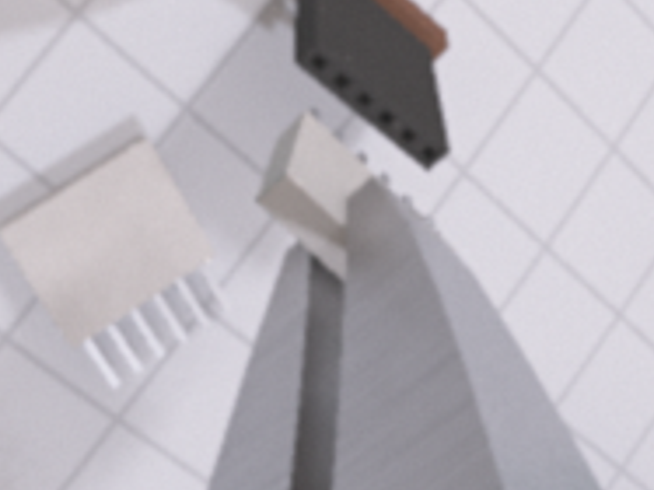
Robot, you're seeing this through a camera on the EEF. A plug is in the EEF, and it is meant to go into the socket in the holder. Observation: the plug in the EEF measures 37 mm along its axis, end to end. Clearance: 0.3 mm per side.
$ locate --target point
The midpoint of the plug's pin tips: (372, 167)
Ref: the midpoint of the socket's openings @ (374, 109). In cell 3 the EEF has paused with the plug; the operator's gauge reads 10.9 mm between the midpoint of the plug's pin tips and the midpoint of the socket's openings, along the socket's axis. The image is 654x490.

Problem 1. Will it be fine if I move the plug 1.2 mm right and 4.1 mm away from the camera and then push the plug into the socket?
No. That move goes the wrong way. Swing the plug's tail end 4° right and 13° away from the camera, pivoting on its leading end. Shift the plug 1.2 mm right and 4.1 mm towards the camera. Then slide it straight in.
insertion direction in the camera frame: [-0.02, -0.46, 0.89]
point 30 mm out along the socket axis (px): (384, 214)
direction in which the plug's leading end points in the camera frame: [0.08, -0.26, 0.96]
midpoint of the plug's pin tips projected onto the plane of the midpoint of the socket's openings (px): (369, 131)
